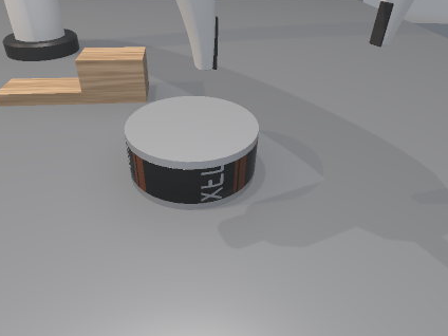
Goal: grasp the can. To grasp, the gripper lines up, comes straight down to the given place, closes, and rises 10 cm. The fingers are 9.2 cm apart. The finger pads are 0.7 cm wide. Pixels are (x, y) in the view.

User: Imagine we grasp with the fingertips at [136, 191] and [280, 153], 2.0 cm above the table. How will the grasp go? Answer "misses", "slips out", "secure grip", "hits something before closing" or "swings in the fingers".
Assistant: slips out
